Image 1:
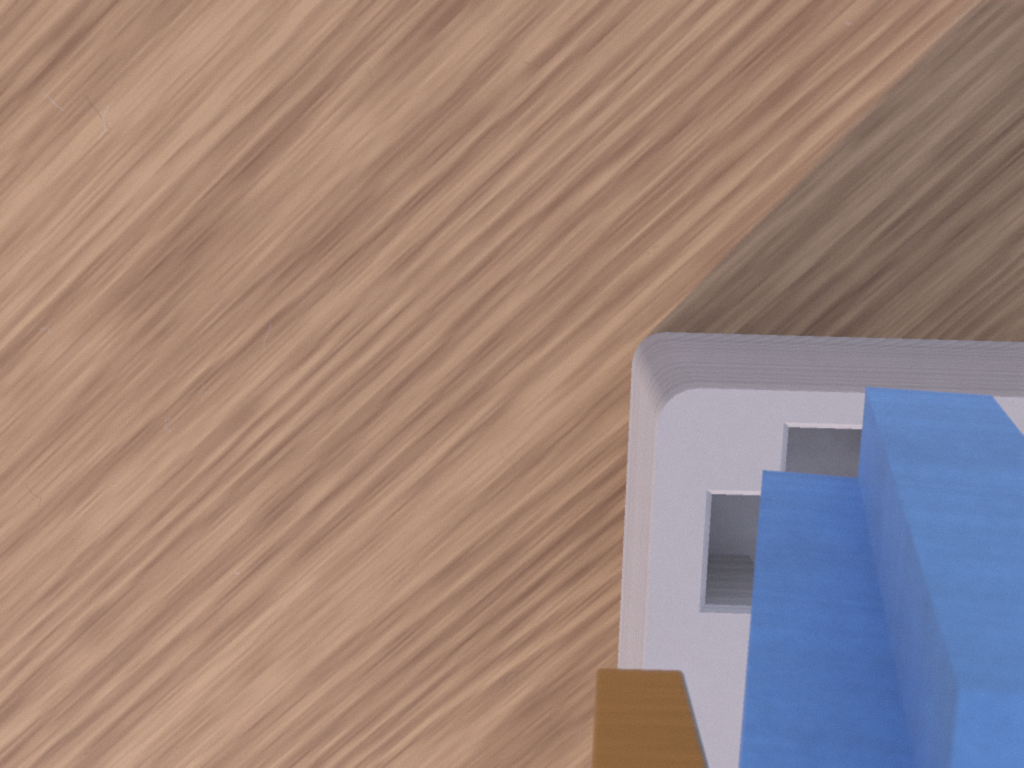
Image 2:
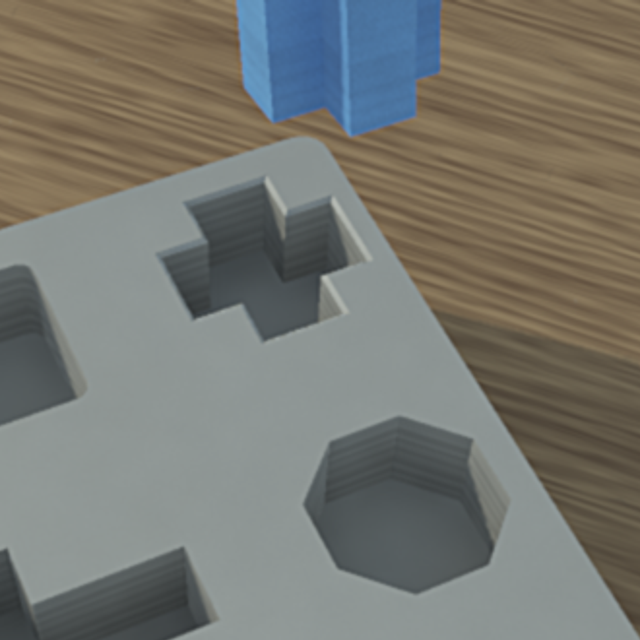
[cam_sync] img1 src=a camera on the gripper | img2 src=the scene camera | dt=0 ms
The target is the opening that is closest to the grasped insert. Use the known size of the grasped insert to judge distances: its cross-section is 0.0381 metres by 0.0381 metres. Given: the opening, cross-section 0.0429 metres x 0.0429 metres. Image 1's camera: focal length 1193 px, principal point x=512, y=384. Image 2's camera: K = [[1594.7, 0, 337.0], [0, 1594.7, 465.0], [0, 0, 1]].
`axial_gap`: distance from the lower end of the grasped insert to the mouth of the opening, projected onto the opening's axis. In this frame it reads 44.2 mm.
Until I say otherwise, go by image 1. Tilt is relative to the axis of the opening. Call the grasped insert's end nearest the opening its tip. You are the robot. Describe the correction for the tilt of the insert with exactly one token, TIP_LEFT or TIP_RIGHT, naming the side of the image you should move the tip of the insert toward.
TIP_LEFT
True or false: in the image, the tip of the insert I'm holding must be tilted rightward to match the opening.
False
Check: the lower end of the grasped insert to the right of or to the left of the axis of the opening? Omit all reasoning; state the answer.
left
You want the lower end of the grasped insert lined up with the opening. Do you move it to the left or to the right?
right
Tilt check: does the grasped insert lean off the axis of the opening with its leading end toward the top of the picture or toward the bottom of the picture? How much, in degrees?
down, 1 degree
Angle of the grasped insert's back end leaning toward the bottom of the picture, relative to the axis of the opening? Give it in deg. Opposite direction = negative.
-1
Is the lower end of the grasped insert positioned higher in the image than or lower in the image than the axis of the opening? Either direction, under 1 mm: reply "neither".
higher
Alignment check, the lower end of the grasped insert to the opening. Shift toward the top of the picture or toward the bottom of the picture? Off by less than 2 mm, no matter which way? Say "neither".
down
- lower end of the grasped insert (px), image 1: x=913, y=539
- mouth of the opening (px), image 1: x=839, y=555
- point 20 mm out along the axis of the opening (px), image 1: x=872, y=603
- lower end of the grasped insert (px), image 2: x=342, y=80
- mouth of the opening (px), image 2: x=264, y=256
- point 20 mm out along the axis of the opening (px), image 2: x=265, y=196
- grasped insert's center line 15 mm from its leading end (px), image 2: x=339, y=15
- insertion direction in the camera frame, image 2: [-0.05, 0.54, 0.84]
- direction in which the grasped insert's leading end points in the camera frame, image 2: [0.03, 0.69, 0.72]
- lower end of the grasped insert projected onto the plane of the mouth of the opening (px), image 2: x=332, y=221
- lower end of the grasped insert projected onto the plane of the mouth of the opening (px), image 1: x=828, y=445
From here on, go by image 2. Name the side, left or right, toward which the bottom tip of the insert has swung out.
right
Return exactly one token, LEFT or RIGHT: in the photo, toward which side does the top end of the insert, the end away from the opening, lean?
LEFT
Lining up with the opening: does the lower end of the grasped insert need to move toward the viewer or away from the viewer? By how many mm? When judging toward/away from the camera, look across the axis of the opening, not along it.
toward, 11.3 mm
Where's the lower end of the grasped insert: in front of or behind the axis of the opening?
behind
